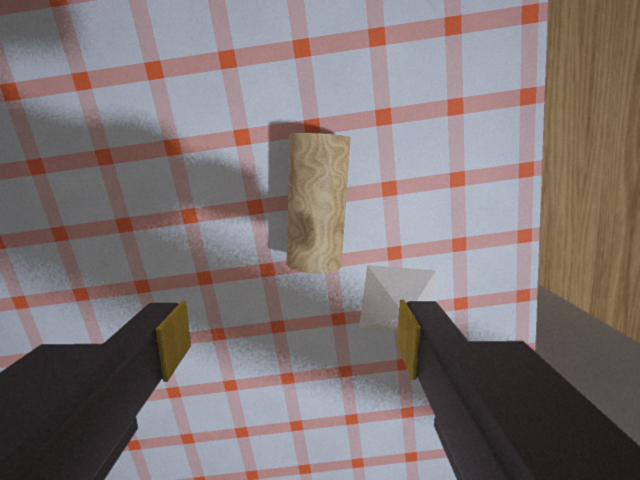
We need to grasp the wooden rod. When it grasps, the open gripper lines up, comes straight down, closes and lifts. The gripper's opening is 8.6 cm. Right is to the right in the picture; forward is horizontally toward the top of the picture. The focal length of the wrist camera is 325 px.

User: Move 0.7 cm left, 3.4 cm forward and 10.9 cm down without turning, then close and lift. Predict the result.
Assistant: It's held firmly, and lifts cleanly.

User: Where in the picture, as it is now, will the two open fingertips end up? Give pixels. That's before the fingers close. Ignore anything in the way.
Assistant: [233, 202] and [354, 202]

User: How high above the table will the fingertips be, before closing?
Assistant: 1.0 cm

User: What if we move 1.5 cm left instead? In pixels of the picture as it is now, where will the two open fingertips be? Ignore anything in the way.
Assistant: [153, 323] and [362, 322]

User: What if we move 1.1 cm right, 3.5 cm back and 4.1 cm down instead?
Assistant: [242, 343] and [395, 342]

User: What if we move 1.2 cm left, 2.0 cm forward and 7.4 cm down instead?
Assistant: [212, 233] and [351, 232]

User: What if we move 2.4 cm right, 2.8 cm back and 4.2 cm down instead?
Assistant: [265, 330] and [419, 329]
